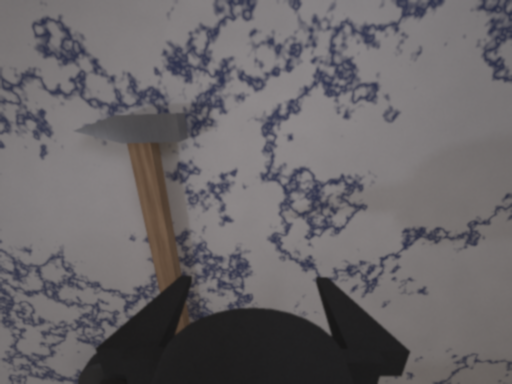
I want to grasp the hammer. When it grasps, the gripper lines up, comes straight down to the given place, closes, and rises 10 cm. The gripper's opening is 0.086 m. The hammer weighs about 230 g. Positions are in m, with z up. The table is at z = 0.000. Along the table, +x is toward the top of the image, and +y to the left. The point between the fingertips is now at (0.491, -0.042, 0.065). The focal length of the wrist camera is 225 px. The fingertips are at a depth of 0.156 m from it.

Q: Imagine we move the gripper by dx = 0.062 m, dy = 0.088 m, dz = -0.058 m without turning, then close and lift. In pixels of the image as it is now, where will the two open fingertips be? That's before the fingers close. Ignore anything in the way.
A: (98, 170) and (201, 171)

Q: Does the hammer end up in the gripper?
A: Yes.

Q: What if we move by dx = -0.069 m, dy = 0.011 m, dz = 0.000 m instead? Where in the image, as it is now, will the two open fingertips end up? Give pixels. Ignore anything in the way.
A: (186, 348) and (294, 349)

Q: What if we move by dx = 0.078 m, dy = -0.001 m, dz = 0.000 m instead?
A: (180, 167) and (330, 169)
